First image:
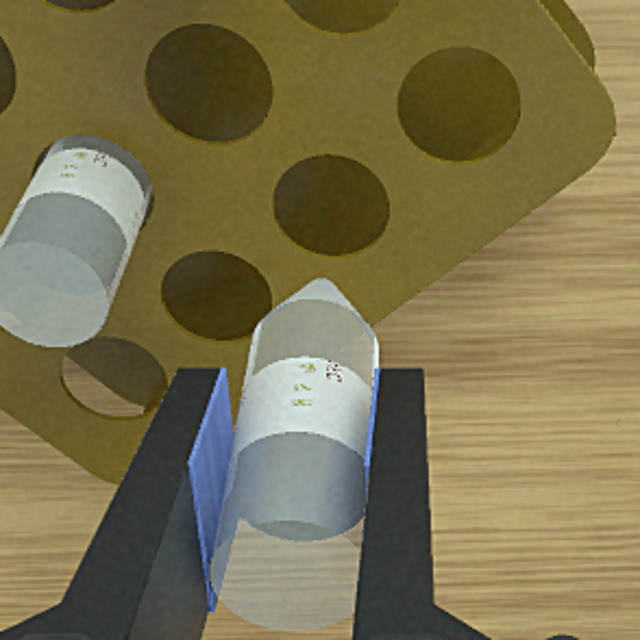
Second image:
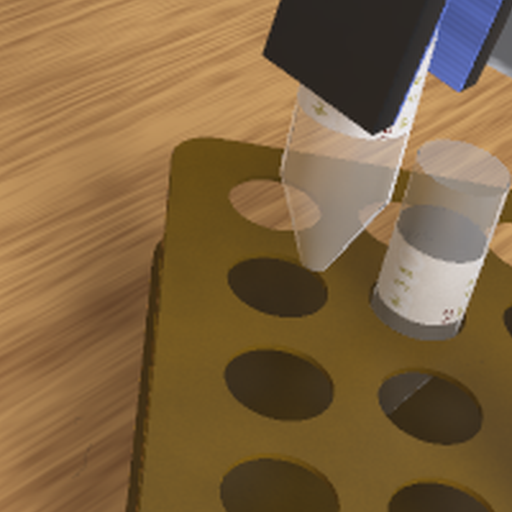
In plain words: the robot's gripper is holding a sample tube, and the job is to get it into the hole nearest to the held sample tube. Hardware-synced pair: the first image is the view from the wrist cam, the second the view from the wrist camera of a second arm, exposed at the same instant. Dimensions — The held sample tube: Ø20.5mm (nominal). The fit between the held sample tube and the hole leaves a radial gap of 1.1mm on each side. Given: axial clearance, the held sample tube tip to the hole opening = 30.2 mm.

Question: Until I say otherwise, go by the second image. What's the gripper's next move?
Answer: It's lined up and straight, so guide it straight in.
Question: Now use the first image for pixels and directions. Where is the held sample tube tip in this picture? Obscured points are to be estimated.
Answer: [321, 291]
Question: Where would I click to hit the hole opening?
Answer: [331, 208]
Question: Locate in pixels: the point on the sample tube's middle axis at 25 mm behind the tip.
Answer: [312, 377]
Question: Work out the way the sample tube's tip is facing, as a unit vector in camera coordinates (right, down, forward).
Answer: [-0.03, -0.64, 0.77]
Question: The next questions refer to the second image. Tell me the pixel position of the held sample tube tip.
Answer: [314, 262]
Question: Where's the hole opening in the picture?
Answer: [279, 381]
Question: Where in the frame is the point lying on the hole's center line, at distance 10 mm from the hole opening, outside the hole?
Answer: [290, 343]
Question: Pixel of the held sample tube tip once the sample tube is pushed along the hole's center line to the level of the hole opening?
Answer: [280, 382]
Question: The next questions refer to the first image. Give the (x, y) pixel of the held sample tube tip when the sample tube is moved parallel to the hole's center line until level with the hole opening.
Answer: [331, 207]
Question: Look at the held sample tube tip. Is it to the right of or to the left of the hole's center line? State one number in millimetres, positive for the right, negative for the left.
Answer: 0
